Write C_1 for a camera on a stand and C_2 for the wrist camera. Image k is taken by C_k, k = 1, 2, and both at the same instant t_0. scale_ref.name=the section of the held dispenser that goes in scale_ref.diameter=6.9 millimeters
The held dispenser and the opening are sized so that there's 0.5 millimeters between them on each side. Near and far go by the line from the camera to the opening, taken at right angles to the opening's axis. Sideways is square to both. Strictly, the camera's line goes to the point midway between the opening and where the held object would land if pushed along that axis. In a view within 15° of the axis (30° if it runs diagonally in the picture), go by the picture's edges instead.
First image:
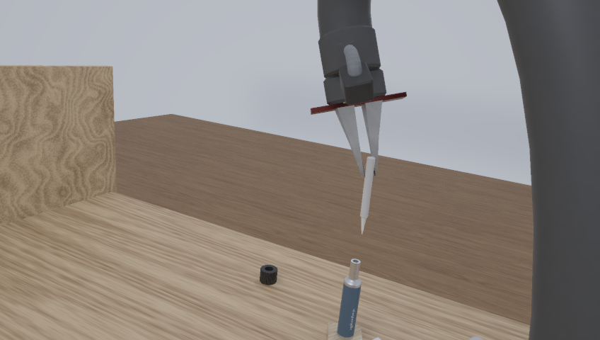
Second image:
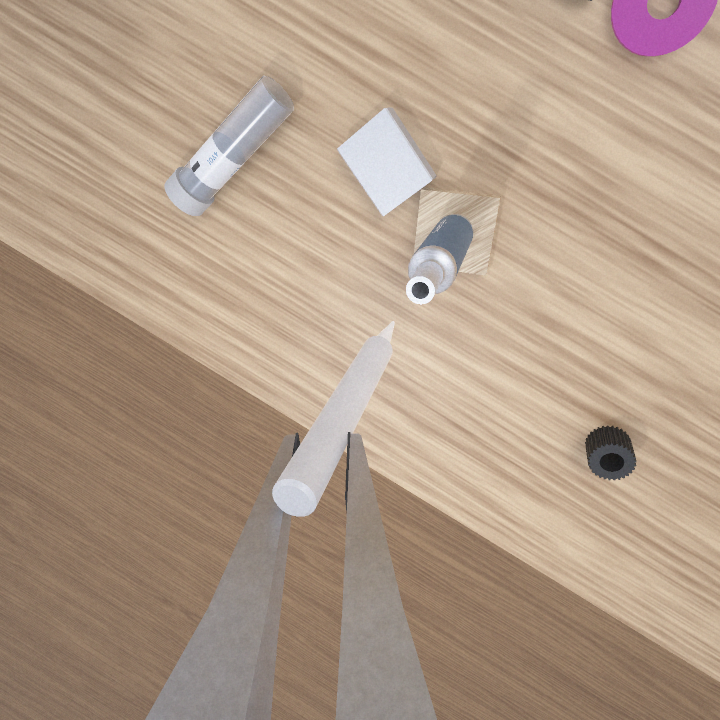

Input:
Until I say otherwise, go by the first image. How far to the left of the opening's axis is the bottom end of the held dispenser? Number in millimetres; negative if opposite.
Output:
-3
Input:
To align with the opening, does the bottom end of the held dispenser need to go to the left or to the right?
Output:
left
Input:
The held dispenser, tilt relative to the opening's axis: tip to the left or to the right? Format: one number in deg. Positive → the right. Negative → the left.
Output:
1
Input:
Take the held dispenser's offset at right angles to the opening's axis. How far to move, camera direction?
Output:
1 mm toward the camera.
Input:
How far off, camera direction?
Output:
1 mm too far from the camera.
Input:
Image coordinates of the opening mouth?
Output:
(355, 261)
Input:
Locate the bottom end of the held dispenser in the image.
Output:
(361, 233)
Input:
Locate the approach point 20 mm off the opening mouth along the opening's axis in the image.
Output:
(357, 247)
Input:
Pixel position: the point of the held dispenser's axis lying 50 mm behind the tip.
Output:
(366, 197)
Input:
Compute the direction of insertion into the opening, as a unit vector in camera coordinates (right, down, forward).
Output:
[-0.09, 0.96, 0.28]
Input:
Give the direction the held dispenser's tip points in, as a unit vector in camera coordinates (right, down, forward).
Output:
[-0.07, 0.96, 0.28]
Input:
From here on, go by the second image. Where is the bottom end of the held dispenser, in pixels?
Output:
(393, 322)
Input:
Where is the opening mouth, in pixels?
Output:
(420, 290)
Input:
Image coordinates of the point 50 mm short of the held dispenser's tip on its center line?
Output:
(358, 383)
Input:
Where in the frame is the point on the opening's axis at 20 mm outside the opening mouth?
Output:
(411, 305)
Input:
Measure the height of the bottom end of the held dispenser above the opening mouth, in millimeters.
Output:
40 mm
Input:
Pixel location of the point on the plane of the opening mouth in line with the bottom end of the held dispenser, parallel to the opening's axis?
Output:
(413, 290)
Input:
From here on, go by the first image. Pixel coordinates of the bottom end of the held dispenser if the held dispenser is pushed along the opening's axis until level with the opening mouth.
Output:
(357, 261)
